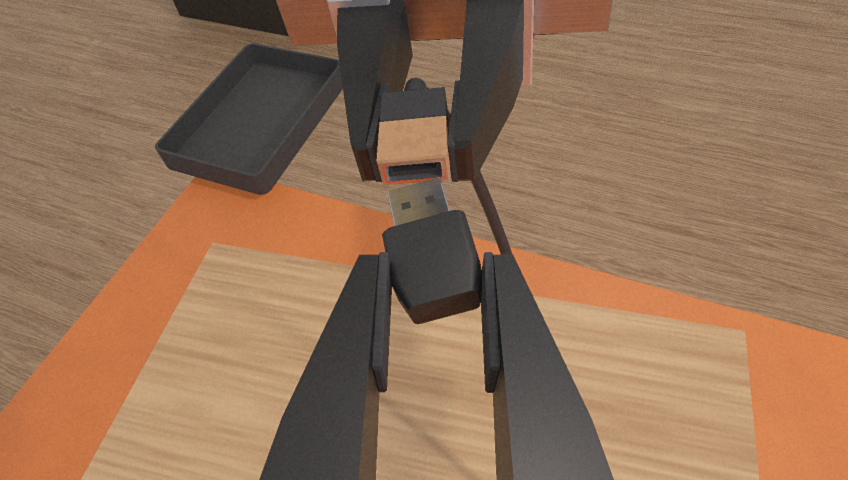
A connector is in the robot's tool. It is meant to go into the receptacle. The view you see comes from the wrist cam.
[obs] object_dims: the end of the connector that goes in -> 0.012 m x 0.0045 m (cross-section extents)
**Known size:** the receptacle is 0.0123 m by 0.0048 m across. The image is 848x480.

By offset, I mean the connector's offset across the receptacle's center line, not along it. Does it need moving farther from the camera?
No.

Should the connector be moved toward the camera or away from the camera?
toward the camera

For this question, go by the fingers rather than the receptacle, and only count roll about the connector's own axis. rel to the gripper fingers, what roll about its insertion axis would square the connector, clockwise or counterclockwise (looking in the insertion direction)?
clockwise

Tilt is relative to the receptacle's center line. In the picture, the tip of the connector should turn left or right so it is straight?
right

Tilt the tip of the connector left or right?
Right

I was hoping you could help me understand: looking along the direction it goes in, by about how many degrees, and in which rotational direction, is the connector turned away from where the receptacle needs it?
3° counterclockwise

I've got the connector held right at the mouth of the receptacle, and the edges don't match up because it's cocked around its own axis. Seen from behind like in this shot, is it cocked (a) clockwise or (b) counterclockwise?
b

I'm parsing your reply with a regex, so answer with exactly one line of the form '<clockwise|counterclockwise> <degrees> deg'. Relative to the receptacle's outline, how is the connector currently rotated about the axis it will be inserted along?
counterclockwise 3 deg
